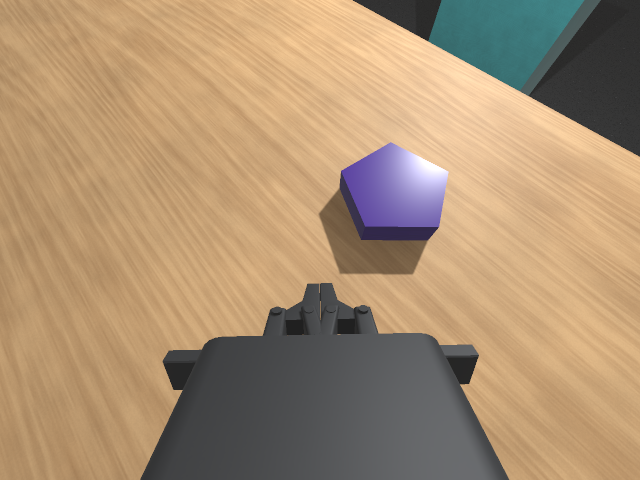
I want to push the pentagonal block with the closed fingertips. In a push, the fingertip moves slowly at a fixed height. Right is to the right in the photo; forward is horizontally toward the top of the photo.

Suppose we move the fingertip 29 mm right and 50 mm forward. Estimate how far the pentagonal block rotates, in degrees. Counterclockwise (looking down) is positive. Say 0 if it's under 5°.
0

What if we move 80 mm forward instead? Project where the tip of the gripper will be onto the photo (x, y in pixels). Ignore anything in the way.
[319, 175]

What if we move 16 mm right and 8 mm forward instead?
[348, 275]

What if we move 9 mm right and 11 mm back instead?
[336, 309]

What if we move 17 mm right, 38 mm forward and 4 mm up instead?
[347, 226]

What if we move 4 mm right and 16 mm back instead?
[326, 320]
